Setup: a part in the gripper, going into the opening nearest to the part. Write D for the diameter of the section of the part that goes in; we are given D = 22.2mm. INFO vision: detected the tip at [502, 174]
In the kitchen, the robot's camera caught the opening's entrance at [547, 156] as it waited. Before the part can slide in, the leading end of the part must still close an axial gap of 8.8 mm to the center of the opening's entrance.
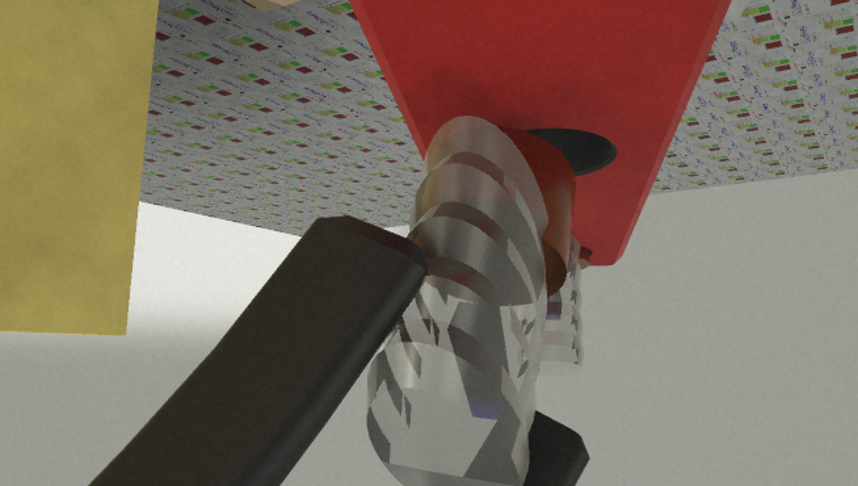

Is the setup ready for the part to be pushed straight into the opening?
No. Swing the part's back end 7° right and 19° to the far side, pivoting on its tip. Shift the part 7 mm right and 15 mm to the far side. Then slide it straight in.
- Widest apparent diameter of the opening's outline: 130 px
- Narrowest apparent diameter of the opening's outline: 48 px
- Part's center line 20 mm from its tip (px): [481, 290]
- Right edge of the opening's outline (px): [613, 155]
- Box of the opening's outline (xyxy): [483, 129, 613, 178]
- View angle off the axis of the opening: 68°
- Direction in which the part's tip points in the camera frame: [0.15, -0.81, 0.56]
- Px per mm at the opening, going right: 5.8
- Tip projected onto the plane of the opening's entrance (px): [502, 120]
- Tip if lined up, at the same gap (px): [548, 204]
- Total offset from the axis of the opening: 17 mm
